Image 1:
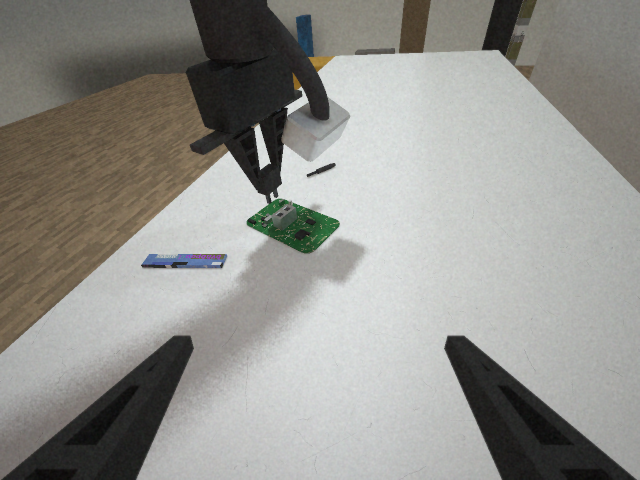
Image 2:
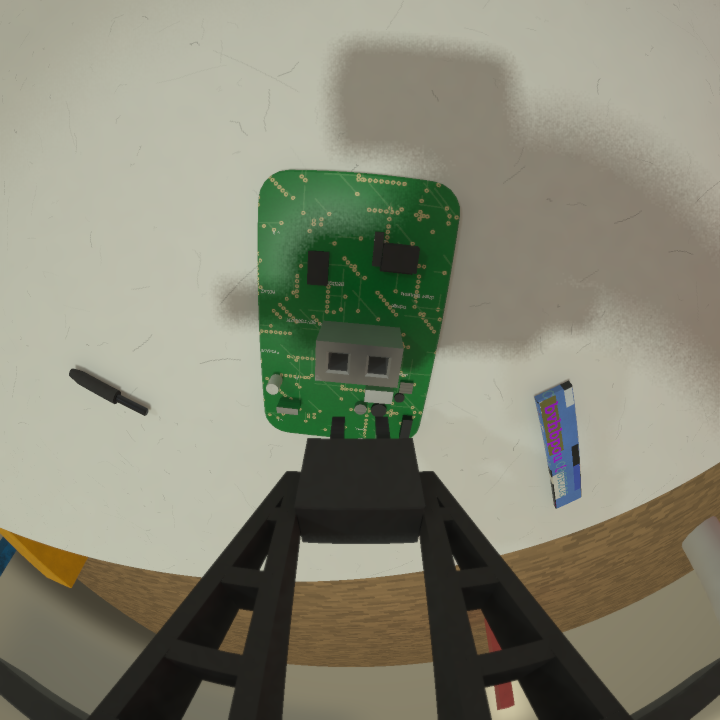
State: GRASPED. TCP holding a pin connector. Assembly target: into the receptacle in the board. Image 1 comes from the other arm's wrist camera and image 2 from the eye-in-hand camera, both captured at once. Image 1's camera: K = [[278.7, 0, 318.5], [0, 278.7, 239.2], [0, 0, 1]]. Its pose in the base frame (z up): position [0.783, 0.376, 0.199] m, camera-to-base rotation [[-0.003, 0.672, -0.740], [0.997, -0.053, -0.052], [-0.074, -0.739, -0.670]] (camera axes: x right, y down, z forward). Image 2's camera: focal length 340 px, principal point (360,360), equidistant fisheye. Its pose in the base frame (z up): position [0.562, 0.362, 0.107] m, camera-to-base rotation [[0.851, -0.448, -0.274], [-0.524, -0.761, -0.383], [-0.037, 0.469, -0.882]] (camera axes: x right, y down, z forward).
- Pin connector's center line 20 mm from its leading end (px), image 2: (360,472)
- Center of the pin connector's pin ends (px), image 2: (360,421)
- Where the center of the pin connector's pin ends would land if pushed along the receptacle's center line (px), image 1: (275,209)
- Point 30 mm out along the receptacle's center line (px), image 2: (352,430)
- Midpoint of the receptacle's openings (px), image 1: (283,211)
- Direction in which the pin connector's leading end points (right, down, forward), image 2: [0.00, -0.45, 0.89]
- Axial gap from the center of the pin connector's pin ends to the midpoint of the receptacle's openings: 13 mm
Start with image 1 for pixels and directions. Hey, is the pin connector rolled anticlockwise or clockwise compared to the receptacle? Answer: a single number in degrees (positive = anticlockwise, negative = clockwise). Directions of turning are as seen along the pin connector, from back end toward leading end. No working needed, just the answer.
4.9
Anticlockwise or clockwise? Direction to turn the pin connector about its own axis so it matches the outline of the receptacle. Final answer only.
Clockwise
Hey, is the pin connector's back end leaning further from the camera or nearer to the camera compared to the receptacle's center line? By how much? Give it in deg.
2.3° nearer
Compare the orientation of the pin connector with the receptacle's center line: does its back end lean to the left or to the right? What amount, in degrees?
0.6° left
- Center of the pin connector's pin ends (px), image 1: (272,199)
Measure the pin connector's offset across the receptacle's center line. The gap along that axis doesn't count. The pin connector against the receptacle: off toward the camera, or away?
away
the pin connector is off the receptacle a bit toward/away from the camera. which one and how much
away, 7 mm
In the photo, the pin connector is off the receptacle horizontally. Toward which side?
The left side
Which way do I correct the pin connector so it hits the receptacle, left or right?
right
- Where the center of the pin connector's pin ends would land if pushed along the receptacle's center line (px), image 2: (361,396)
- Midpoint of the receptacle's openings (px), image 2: (357,365)
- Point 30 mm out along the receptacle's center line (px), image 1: (279,187)
